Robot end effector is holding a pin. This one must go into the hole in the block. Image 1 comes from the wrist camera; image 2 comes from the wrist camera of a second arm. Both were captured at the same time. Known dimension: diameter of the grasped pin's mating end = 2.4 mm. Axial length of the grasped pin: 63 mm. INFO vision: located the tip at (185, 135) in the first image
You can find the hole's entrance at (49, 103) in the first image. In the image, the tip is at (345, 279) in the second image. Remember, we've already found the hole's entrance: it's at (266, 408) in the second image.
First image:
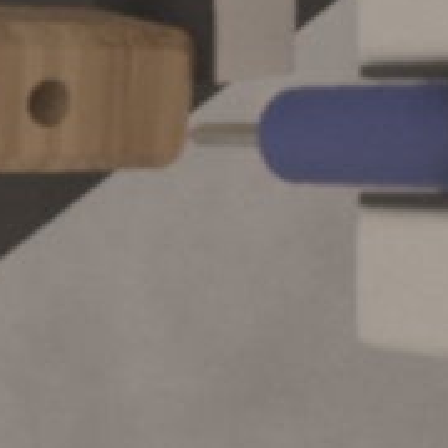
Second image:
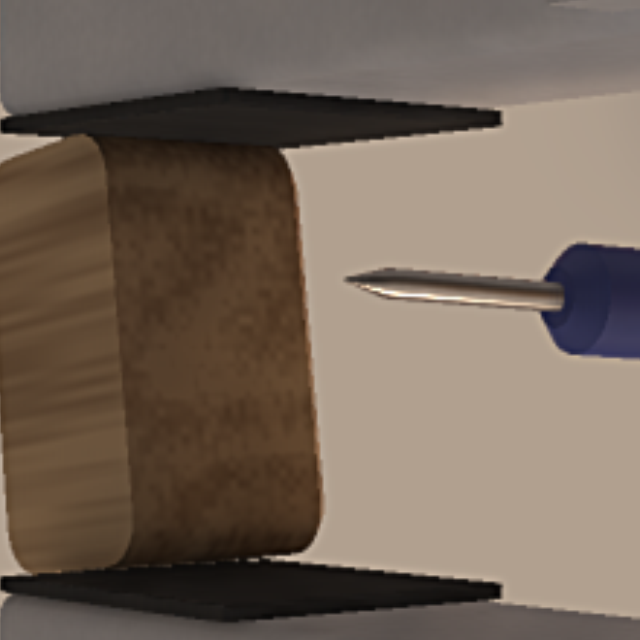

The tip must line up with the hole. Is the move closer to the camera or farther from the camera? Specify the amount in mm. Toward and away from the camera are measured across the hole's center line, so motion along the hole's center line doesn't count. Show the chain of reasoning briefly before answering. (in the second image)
The second image: tip at (345, 279), hole at (266, 408)
The first image: tip at (185, 135), hole at (49, 103)
Let g be the gap along the axis, d the offset away from the second image's camera, and s the offset downward in the second image
s ≈ -9.5 mm
In the second image it looks 6.2 mm out along the axis: 0.78 g - 0.62 d - 0.02 s = 6.2
In the first image it looks -0.9 mm across the axis (down is positive): 0.92 d + 0.38 s = -0.9
Solving: g = 10.0 mm, d = 2.9 mm
Answer: closer, 2.9 mm

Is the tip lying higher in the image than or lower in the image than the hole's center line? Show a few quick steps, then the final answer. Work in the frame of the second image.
Tip at (345, 279), hole at (266, 408)
Gap along the axis ≈ 10.0 mm
Pushed straight in, it lands at (241, 277)
Its miss has a component of 130.8 px up in the image
Scale that way ≈ 13.81 px/mm
Offset = 130.8 / 13.81 = 9.5 mm
Answer: higher

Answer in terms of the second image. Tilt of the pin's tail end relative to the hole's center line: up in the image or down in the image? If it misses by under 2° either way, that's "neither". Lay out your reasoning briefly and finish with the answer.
Tip at (345, 279)
20 mm back along its center line: (564, 298)
If it were straight, that would be at (536, 283)
The difference has a component of 15.1 px down in the image
At about 12.57 px/mm, that's 15.1 / 12.57 = 1.2 mm
Its tail end leans asin(1.2 / 20) = 3° that way, so its tip points up in the image
Answer: down

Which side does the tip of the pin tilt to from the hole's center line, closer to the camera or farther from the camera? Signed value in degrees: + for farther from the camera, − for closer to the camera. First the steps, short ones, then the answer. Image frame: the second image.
Tip at (345, 279)
20 mm back along its center line: (564, 298)
If it were straight, that would be at (536, 283)
The difference has a component of 31.3 px closer to the camera
At about 9.03 px/mm, that's 31.3 / 9.03 = 3.5 mm
Its tail end leans asin(3.5 / 20) = 10° that way, so its tip points farther from the camera
Answer: +10
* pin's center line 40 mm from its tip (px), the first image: (417, 135)
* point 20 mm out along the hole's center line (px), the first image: (158, 136)
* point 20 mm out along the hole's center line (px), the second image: (469, 404)
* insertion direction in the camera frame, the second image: [-0.81, 0.00, -0.59]
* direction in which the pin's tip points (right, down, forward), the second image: [-0.89, -0.06, -0.44]
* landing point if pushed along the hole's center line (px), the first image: (132, 119)
